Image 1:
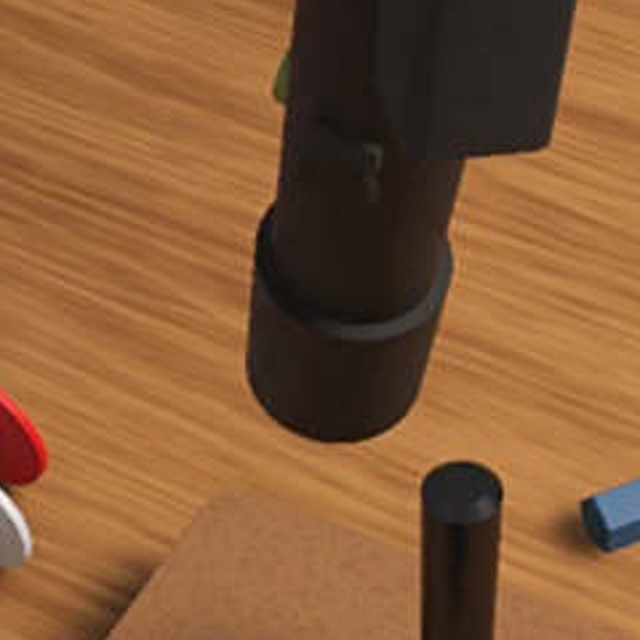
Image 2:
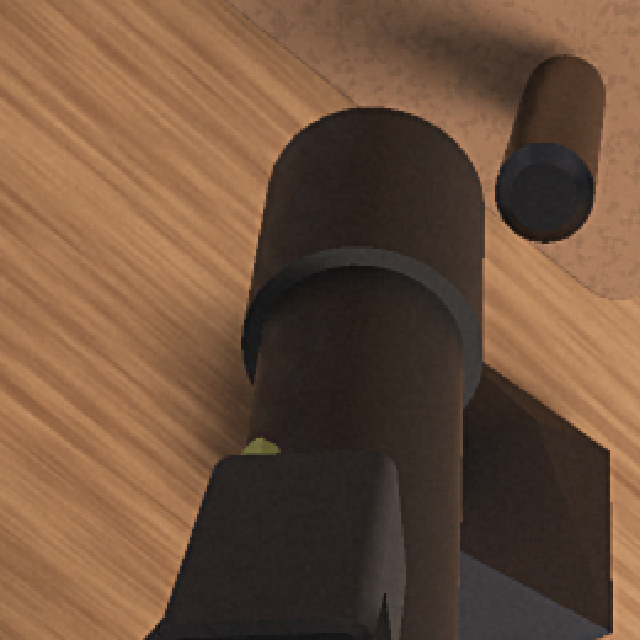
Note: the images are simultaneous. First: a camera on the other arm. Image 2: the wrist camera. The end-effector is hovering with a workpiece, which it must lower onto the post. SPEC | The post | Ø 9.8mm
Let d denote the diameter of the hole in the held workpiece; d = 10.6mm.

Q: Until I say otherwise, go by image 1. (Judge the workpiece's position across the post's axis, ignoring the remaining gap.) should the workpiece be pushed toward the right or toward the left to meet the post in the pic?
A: toward the right
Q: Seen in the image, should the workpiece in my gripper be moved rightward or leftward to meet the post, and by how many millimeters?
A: Rightward, 14.0 mm
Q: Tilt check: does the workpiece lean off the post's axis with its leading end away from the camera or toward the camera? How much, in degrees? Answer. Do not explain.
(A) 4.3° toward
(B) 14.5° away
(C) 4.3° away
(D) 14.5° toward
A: B
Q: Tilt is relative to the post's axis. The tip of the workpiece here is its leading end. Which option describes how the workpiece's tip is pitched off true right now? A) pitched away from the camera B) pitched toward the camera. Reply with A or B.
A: A
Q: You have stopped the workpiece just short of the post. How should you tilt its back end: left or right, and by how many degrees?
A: Left, 7.4°
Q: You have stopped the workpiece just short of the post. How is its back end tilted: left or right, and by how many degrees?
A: Right, 7.4°
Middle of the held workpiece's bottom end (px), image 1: [334, 367]
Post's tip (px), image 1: [462, 482]
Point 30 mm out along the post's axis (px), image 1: [469, 295]
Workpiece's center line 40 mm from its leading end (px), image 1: [376, 138]
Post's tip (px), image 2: [543, 197]
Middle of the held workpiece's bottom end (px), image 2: [376, 206]
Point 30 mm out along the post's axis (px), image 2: [523, 291]
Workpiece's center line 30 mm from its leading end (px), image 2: [357, 415]
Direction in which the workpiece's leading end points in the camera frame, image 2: [0.00, -0.70, 0.71]
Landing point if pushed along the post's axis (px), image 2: [402, 156]
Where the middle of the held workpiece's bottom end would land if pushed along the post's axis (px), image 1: [340, 477]
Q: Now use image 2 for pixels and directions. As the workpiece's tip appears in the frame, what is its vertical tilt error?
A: Tip tilted up
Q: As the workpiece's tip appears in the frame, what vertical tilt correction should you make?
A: Tip tilted down
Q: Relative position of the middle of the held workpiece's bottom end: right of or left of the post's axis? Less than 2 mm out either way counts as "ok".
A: Left
